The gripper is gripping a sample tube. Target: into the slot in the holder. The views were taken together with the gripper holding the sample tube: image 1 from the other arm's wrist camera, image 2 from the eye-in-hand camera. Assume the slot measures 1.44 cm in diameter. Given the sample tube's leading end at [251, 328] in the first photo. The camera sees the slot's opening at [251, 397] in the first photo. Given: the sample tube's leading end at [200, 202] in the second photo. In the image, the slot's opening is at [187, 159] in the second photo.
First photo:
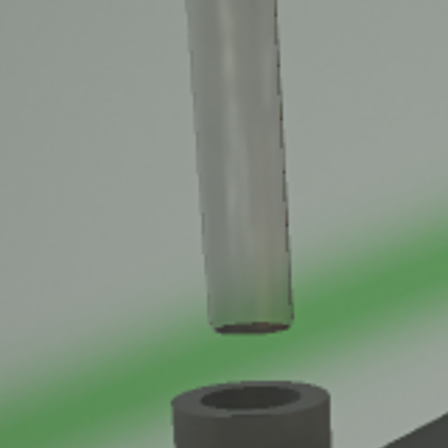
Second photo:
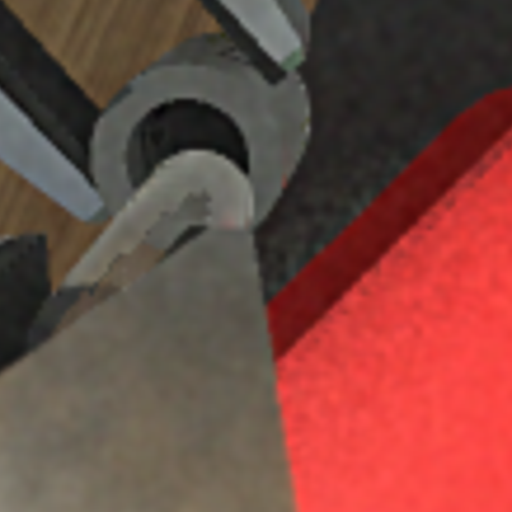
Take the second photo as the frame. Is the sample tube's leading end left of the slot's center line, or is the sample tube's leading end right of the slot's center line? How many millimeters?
Right, 2.9 mm

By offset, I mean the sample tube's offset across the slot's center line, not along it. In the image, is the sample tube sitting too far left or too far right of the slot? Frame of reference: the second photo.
Right

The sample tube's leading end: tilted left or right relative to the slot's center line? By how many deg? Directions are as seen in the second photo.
Left, 0.8 degrees

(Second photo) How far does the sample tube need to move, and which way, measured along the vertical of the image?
3.0 mm toward the top

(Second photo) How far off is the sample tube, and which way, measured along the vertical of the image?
3.0 mm toward the bottom

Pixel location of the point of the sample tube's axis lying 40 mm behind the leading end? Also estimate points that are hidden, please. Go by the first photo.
[234, 42]

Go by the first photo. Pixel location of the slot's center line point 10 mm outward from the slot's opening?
[247, 329]

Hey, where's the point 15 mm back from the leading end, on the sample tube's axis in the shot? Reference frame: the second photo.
[179, 232]

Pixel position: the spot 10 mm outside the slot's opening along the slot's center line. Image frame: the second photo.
[172, 176]

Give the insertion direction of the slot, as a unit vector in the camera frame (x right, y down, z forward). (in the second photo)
[0.01, -0.18, 0.98]

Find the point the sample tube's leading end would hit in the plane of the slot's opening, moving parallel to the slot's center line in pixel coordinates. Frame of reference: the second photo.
[212, 185]

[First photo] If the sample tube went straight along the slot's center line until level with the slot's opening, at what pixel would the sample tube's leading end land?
[255, 391]

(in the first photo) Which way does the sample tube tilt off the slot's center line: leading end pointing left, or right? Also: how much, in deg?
Right, 0.3 degrees
